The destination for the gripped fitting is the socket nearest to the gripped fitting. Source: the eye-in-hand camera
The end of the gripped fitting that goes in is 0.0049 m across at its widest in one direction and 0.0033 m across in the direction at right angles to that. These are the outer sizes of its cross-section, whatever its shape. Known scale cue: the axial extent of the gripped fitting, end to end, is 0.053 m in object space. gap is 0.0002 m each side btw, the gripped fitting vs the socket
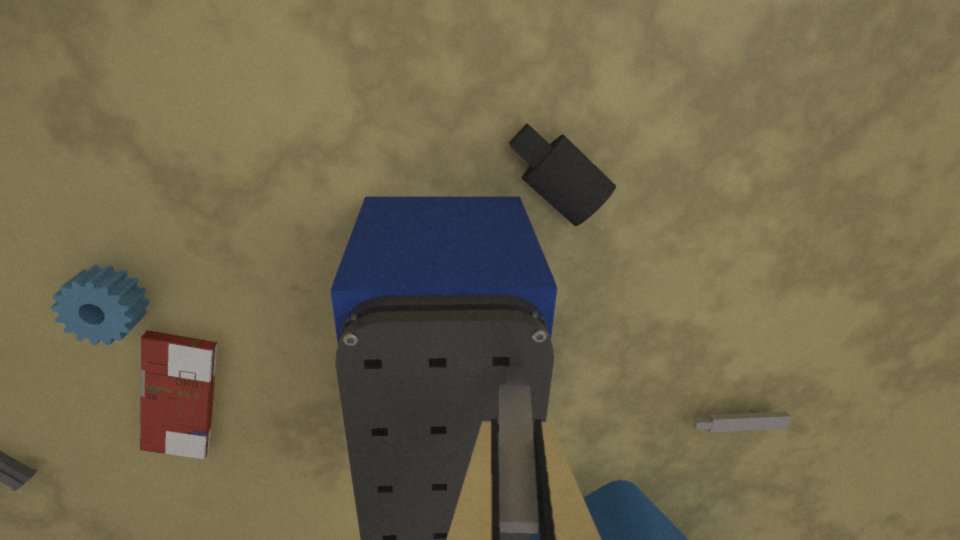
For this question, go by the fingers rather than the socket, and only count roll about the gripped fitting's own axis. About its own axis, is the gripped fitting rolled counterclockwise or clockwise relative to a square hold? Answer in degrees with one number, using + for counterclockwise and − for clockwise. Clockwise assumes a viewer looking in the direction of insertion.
0
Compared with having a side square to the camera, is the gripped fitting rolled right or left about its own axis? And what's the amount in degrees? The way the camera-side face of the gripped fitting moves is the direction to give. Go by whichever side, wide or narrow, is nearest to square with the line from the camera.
Right, 3 degrees
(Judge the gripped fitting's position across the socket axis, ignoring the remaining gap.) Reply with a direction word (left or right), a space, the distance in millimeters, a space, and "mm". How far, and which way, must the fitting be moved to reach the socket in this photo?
left 3.4 mm
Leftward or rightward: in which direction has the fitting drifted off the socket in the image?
Rightward
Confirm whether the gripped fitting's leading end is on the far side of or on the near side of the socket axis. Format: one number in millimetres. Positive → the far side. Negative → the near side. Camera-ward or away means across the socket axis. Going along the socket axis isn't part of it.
4.1
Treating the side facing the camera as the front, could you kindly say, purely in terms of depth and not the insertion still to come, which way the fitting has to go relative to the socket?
Toward the front
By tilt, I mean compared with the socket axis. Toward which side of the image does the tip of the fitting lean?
Right
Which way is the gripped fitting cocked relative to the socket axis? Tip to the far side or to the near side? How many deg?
Far side, 1 degree
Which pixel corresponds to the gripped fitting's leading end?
[513, 370]
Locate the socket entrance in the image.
[501, 361]
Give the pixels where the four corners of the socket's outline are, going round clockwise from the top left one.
[492, 357], [510, 356], [509, 365], [492, 366]
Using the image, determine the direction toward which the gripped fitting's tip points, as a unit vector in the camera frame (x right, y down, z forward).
[0.03, -0.52, 0.85]
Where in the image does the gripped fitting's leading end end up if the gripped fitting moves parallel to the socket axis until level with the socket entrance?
[513, 369]
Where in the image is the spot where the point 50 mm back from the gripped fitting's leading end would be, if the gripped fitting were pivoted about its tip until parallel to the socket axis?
[539, 518]
